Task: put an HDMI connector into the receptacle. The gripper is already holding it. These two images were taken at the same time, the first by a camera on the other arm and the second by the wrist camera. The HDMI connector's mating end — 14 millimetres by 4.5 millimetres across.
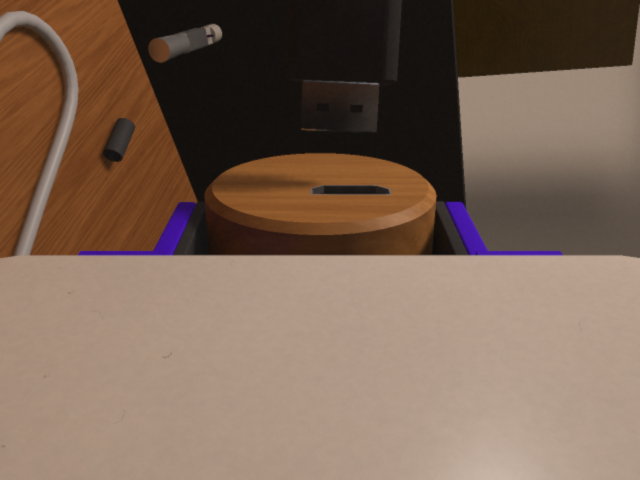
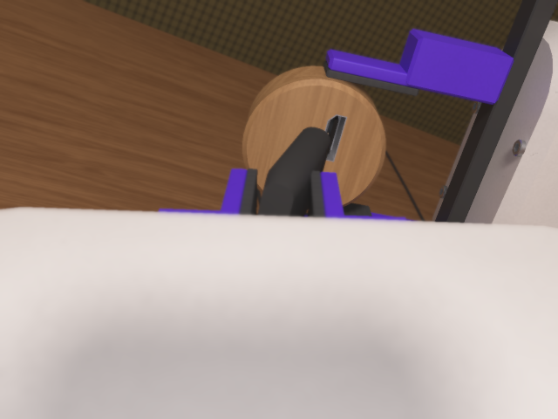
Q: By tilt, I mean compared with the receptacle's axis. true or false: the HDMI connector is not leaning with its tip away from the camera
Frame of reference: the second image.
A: false

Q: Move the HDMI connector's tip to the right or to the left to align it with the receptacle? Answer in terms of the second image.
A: Right

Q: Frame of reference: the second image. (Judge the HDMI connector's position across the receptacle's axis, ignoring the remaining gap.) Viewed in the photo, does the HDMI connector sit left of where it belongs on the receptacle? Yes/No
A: Yes

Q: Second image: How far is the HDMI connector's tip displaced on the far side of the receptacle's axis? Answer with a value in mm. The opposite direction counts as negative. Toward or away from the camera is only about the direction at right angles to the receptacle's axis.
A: 0.4

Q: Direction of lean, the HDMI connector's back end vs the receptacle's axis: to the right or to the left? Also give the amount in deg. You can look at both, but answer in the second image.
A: 12 deg left

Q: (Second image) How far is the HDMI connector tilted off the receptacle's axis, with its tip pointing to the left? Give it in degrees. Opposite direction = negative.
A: -12

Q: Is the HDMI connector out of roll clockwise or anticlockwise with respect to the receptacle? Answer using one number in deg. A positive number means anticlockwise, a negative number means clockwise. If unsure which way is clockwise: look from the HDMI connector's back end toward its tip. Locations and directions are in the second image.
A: 1
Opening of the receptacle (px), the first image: [350, 190]
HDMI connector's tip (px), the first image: [338, 131]
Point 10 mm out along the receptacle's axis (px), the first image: [351, 137]
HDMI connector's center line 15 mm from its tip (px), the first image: [342, 48]
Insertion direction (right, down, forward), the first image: [0.00, 0.92, 0.39]
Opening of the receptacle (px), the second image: [331, 137]
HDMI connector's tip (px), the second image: [315, 153]
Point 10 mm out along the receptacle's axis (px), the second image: [333, 150]
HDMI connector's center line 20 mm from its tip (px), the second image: [300, 175]
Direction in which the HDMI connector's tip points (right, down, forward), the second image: [0.24, -0.37, 0.90]
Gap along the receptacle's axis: 9.9 mm
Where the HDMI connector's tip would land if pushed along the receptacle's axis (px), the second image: [314, 141]
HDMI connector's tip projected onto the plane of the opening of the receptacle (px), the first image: [337, 181]

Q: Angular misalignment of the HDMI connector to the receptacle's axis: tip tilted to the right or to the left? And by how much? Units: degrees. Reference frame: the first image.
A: 2 deg left

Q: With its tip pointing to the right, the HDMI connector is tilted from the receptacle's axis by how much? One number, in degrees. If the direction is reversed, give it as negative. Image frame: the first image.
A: -2
